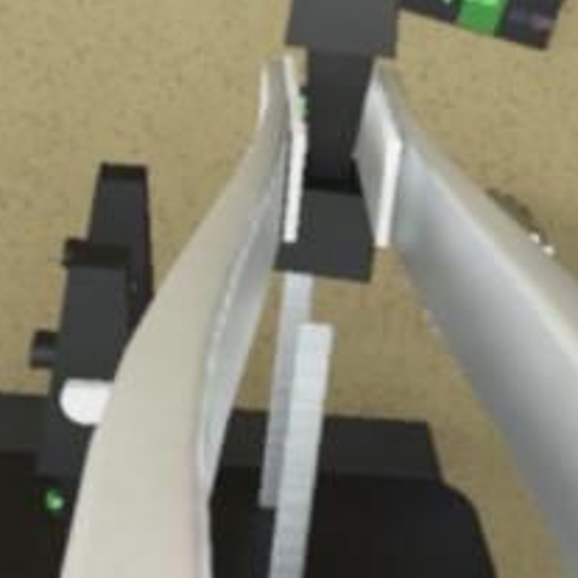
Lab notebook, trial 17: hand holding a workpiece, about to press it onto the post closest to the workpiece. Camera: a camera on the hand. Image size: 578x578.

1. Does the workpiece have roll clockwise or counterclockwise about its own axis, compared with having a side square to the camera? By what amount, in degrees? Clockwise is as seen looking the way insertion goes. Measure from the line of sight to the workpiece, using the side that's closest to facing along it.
2 deg clockwise
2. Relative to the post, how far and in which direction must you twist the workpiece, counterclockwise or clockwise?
Twist it 9° counterclockwise.
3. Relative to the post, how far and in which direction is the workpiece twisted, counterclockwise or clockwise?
It's twisted 9° clockwise.
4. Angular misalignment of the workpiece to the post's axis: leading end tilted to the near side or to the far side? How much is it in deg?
3 deg to the far side
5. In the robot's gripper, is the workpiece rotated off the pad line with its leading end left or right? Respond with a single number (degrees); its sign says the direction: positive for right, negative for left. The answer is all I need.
0
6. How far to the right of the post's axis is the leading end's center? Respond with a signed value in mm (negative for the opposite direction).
-0.9
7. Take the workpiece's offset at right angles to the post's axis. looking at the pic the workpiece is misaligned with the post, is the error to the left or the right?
to the left
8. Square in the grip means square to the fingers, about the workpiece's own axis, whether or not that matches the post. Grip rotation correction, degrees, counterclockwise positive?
+9°
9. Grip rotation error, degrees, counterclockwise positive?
-9°
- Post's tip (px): [316, 323]
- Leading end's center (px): [319, 255]
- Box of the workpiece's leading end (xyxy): [261, 228, 374, 285]
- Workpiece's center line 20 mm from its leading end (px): [331, 140]
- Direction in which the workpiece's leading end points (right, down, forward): [-0.07, 0.93, 0.35]
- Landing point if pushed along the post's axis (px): [311, 319]
